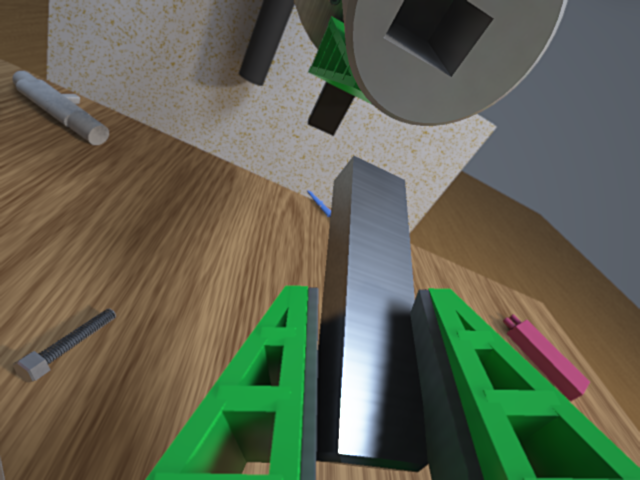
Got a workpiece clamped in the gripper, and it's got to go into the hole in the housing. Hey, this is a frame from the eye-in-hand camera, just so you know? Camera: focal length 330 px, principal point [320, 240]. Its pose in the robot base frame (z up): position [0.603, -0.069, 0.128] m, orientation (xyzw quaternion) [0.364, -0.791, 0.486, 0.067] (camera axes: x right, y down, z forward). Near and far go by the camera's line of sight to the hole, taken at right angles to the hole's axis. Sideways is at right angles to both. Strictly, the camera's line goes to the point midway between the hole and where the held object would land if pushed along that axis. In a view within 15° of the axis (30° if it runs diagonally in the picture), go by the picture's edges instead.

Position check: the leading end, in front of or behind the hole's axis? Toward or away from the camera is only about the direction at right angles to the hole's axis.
behind
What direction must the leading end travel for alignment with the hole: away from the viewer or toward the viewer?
toward
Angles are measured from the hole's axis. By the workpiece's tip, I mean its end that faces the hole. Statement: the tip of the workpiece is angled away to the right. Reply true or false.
true
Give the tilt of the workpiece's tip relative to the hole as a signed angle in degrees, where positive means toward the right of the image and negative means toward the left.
+7°
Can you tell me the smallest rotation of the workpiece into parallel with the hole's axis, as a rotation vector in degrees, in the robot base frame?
[8, 6, -1]
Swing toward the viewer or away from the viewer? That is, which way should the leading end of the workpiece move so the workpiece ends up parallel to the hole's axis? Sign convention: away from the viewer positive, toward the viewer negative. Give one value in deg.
7
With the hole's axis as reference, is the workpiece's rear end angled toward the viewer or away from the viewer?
away
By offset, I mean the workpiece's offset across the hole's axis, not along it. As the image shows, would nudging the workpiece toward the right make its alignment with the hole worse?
No
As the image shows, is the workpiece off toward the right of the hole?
No
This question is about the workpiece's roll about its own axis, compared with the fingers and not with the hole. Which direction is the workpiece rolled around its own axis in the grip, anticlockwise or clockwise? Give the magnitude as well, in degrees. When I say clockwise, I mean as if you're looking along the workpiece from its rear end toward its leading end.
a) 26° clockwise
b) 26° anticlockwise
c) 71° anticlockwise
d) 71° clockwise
a
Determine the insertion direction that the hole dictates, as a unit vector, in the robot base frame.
[0.61, -0.77, 0.17]
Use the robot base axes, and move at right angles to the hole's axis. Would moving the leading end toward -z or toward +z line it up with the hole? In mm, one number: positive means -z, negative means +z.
-31.4
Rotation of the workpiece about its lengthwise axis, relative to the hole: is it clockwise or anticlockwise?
clockwise
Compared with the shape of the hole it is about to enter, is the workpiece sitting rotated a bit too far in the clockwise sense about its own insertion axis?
Yes
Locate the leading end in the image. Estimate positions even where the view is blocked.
[368, 177]
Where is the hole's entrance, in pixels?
[437, 28]
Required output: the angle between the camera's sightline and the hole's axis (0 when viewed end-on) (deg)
20°
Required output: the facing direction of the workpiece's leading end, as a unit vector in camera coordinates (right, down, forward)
[0.09, -0.81, 0.57]
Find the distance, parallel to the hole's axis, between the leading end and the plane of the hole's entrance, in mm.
4.4 mm
